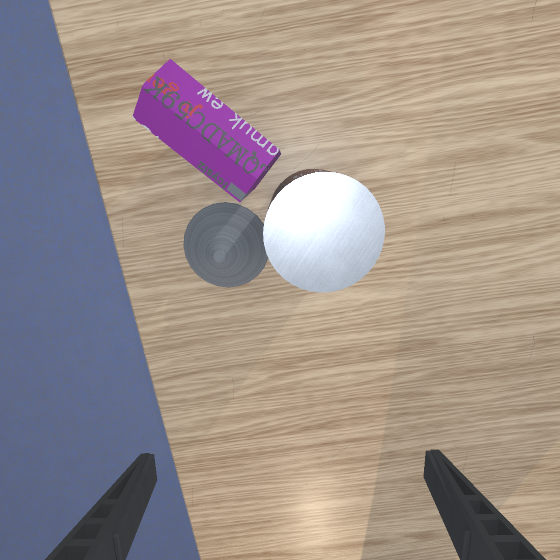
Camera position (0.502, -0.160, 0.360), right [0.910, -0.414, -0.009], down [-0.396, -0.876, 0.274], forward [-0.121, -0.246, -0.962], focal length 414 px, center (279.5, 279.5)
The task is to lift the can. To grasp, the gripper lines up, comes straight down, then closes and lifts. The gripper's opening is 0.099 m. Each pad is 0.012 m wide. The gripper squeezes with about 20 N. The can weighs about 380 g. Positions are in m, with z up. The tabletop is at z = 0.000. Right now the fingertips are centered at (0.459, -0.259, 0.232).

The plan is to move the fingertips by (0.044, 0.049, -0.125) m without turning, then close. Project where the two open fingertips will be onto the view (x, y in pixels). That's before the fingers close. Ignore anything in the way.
(240, 238) and (400, 235)

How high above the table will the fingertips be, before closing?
0.107 m

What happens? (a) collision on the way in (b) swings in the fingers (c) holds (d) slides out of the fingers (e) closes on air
c
